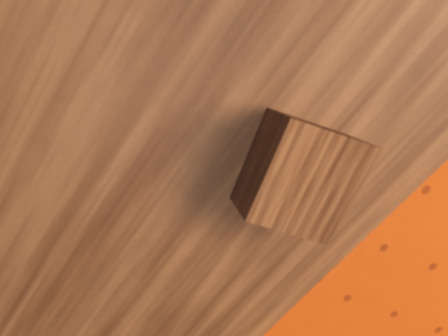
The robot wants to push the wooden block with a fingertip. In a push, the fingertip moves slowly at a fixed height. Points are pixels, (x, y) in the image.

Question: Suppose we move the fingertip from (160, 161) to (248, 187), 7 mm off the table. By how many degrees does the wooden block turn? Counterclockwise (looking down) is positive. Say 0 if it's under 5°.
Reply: 21
